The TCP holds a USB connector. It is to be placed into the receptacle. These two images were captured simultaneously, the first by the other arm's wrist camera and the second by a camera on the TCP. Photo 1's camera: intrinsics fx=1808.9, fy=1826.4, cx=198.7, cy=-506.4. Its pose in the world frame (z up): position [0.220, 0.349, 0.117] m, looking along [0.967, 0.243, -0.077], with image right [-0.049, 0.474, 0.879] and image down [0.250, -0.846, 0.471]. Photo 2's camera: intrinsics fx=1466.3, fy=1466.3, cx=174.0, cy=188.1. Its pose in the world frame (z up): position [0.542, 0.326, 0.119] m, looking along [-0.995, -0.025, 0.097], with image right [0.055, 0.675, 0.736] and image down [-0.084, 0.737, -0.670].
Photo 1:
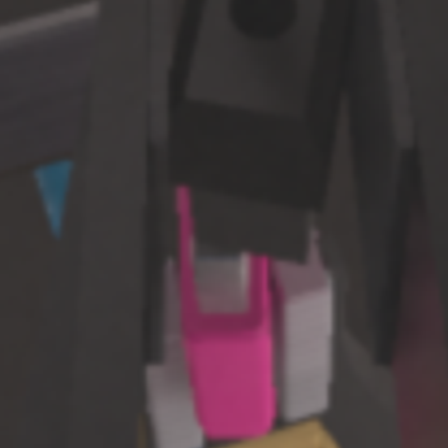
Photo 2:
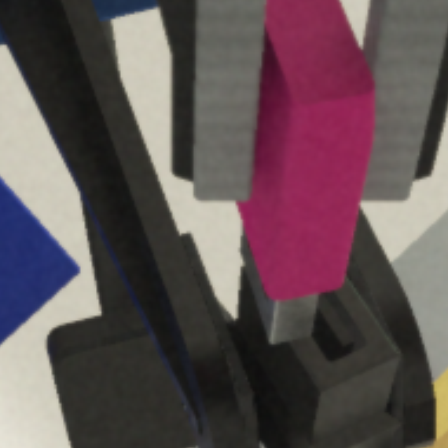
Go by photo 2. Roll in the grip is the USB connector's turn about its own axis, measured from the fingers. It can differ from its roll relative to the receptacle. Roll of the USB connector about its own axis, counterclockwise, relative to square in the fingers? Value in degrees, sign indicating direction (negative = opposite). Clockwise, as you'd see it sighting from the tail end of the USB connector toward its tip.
14
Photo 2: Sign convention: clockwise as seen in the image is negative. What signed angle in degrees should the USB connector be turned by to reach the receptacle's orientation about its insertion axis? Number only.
13
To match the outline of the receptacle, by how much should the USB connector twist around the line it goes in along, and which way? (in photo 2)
Anticlockwise, 13°.
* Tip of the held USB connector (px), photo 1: (216, 190)
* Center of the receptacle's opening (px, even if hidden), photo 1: (268, 158)
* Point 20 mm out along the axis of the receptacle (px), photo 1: (271, 251)
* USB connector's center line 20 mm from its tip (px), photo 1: (225, 280)
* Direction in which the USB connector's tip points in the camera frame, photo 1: [-0.05, -0.70, -0.71]
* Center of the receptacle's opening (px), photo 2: (319, 308)
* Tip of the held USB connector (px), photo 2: (274, 292)
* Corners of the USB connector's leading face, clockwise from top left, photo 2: (238, 250), (279, 242), (312, 336), (270, 346)
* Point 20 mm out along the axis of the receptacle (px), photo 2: (337, 201)
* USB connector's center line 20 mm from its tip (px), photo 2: (290, 182)
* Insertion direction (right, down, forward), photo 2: [-0.01, 0.57, 0.82]
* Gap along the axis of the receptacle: 2.7 mm
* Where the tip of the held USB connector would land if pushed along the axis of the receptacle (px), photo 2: (273, 306)
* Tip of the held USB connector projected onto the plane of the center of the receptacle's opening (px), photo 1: (214, 176)
